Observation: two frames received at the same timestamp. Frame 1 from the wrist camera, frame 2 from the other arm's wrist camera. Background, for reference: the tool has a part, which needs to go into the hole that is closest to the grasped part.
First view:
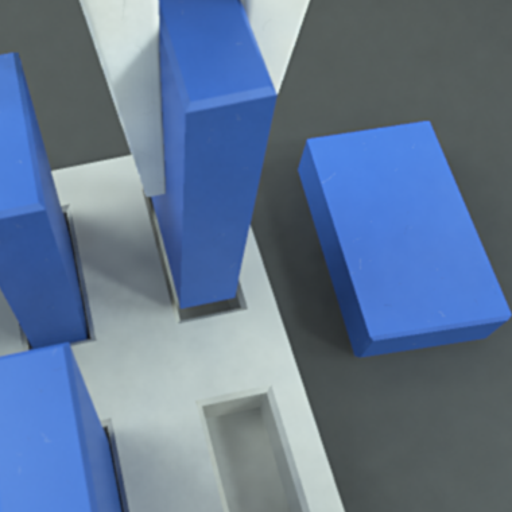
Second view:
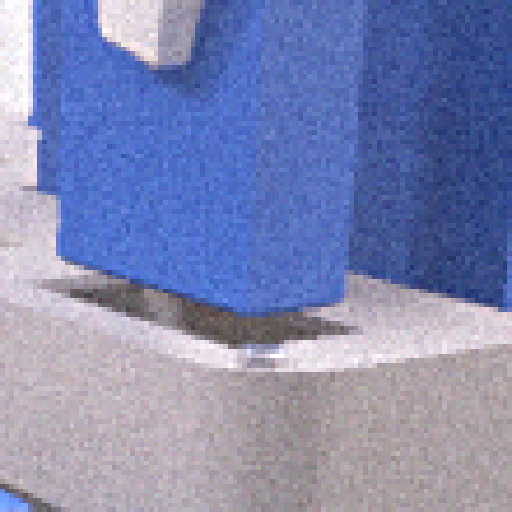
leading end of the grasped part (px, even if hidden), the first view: [189, 242]
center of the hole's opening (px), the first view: [192, 246]
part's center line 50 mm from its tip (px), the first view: [197, 79]
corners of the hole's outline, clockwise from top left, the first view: [147, 192], [204, 181], [241, 305], [180, 318]
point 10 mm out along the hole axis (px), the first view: [194, 223]
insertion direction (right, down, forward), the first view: [0.05, 0.38, 0.92]
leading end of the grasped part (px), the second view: [193, 284]
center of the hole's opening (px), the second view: [187, 305]
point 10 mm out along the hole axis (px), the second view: [191, 214]
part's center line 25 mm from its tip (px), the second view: [205, 50]
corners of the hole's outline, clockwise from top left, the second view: [38, 283], [143, 270], [351, 330], [237, 346]
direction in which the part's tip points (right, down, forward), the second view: [0.00, 0.95, 0.32]
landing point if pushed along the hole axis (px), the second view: [192, 304]
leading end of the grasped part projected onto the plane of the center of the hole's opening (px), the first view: [189, 247]

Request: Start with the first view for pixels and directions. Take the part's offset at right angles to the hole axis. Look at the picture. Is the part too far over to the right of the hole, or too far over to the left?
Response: left

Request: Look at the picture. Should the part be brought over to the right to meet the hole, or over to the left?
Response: right
